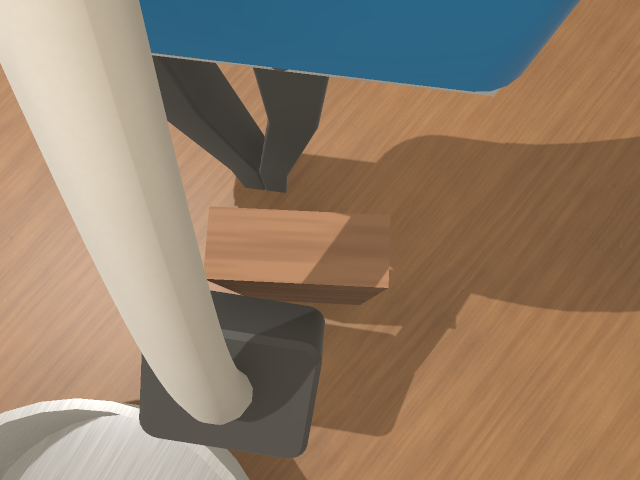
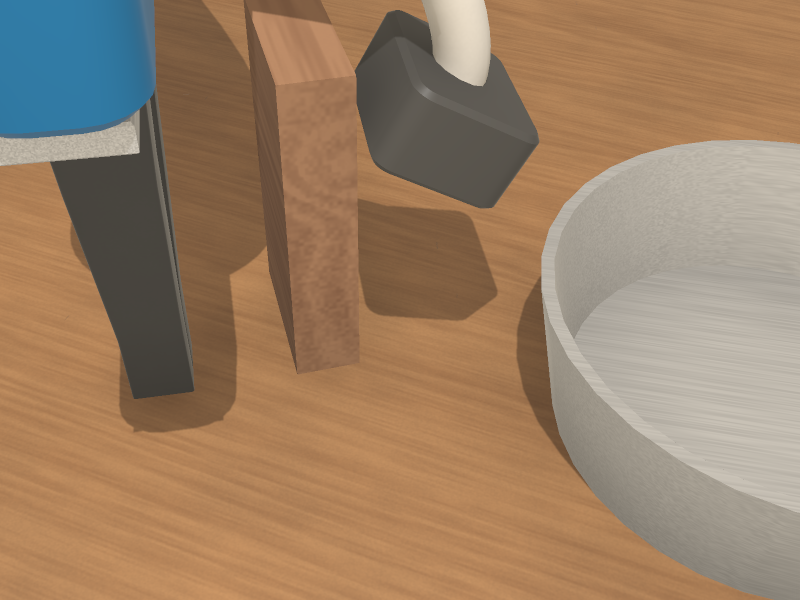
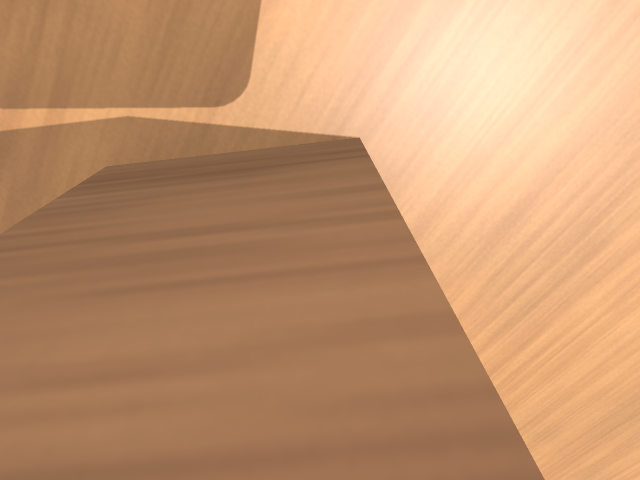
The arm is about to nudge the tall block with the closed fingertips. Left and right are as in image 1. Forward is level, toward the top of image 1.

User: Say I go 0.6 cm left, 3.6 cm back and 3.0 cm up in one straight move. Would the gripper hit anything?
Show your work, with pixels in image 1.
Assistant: Path of the gripper's tip: (267, 172) to (243, 239)
Height above the table: 0.8 cm to 3.8 cm
After 3.5 cm, a finger hits the tall block at (285, 211).
Answer: Yes.
